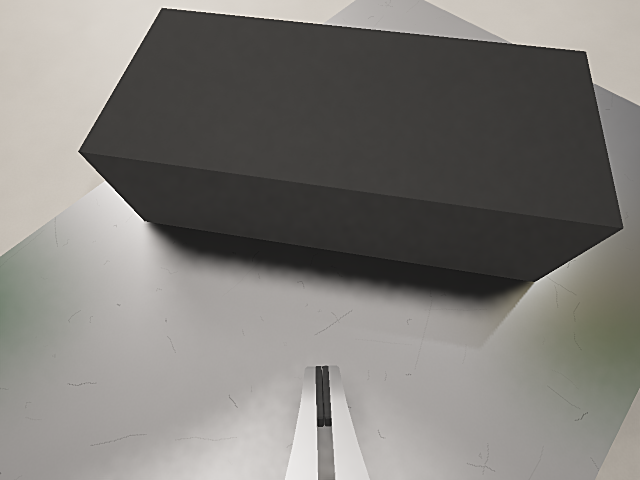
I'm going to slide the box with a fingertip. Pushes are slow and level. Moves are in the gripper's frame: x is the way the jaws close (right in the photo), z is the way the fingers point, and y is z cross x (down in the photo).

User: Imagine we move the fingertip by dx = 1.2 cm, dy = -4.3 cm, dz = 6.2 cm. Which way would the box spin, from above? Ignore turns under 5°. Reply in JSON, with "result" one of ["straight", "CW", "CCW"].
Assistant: {"result": "straight"}
